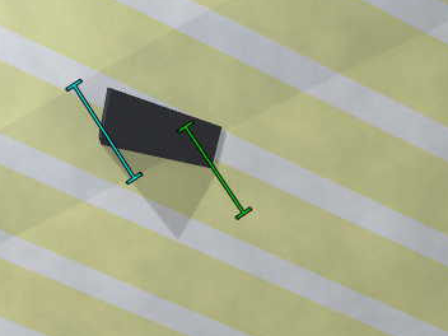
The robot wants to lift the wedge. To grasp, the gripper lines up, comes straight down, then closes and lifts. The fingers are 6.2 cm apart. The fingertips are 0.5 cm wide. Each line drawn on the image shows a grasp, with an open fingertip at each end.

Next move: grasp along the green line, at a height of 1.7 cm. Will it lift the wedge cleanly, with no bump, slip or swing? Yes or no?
No
